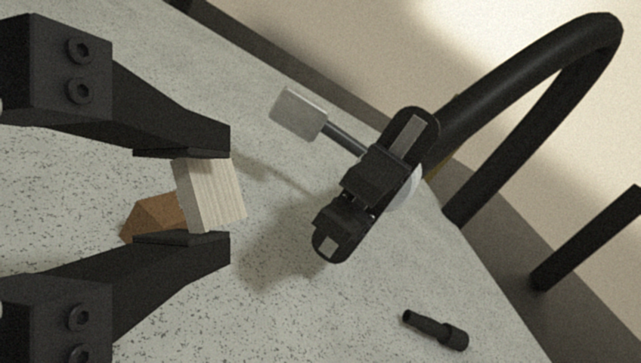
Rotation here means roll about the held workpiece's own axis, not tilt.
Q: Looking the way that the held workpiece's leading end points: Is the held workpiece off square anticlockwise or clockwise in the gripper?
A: Anticlockwise
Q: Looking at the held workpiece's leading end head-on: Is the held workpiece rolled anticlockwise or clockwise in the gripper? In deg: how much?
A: Clockwise, 15.5°
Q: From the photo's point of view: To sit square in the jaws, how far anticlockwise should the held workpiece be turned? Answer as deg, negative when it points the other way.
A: -15.5
